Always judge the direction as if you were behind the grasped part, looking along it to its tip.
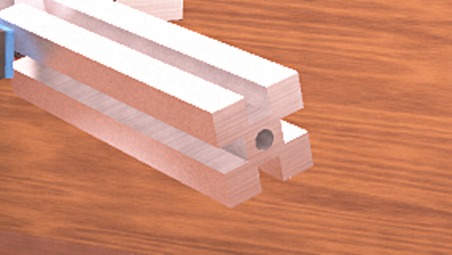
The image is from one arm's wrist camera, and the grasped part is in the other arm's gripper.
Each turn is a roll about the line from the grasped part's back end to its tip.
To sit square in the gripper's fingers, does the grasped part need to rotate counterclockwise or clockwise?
counterclockwise
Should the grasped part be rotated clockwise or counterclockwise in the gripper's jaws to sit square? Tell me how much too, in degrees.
counterclockwise, 17 degrees
